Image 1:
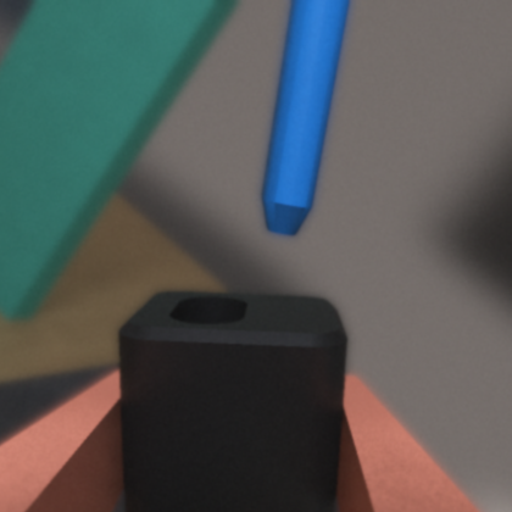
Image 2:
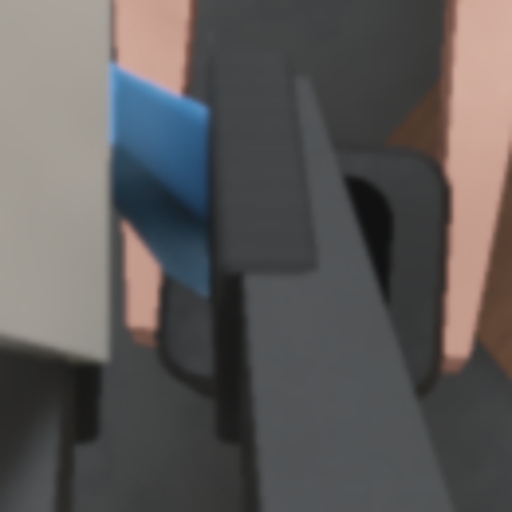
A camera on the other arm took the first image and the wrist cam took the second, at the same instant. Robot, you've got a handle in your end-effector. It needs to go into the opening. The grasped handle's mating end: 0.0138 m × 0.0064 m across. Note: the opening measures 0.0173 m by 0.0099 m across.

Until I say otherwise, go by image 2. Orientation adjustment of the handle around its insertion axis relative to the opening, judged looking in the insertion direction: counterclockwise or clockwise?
clockwise
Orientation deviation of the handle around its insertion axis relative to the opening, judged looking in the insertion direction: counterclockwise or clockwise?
counterclockwise
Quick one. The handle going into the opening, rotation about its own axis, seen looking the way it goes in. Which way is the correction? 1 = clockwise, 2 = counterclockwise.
1
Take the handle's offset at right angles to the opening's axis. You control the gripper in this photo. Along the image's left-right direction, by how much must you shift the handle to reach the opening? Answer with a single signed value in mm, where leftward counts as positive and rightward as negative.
-9.3 mm
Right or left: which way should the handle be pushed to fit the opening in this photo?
It should be pushed to the right.
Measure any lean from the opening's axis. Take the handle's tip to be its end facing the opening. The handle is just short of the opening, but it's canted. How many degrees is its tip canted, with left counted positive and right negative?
-7°
